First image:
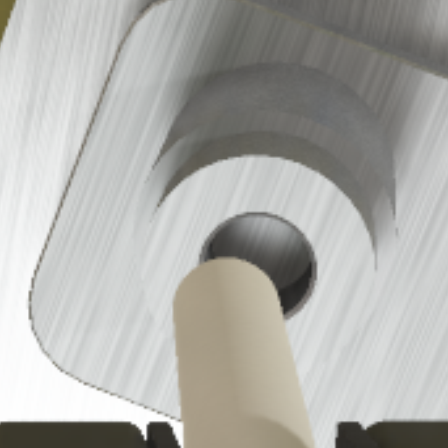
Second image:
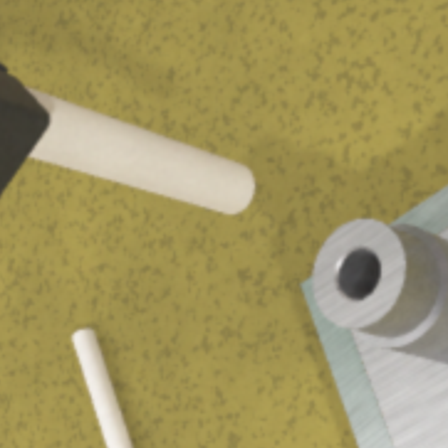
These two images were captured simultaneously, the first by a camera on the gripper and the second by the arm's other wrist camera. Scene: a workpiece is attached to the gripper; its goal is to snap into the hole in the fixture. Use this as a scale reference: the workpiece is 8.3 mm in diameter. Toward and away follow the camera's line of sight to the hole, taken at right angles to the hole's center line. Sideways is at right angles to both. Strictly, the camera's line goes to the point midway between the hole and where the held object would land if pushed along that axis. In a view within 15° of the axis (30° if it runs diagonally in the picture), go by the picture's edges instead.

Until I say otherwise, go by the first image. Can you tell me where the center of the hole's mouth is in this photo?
[257, 269]

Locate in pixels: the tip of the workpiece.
[226, 309]

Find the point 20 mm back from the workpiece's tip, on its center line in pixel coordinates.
[237, 380]

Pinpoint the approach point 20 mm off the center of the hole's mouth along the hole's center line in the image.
[246, 322]

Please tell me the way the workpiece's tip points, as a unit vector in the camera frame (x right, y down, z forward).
[0.08, -0.18, 0.98]

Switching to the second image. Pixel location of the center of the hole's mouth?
[357, 273]

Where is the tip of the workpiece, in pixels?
[233, 188]

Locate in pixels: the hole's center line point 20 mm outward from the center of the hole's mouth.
[296, 252]

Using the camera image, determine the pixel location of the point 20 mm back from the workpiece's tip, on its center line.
[152, 162]

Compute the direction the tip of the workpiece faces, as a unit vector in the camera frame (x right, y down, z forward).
[0.54, 0.02, 0.84]

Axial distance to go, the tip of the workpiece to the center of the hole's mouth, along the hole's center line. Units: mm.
43.1 mm

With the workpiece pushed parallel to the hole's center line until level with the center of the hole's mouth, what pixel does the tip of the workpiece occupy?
[377, 245]

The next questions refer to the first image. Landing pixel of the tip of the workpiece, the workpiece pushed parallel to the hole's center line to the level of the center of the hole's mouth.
[253, 198]

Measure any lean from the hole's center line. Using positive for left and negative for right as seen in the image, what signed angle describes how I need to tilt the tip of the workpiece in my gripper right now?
-6°

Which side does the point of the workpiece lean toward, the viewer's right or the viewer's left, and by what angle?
The viewer's left, 6°

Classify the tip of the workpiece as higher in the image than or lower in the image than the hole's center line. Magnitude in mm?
6.8 mm higher

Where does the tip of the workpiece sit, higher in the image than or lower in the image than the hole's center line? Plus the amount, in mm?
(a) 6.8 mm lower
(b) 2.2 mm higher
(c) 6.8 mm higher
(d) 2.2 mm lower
c

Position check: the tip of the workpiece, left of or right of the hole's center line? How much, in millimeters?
0.5 mm left

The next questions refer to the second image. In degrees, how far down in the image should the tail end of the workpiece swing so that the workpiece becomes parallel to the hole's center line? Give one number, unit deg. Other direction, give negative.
-2

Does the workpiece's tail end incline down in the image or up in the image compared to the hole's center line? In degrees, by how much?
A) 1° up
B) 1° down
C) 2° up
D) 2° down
D
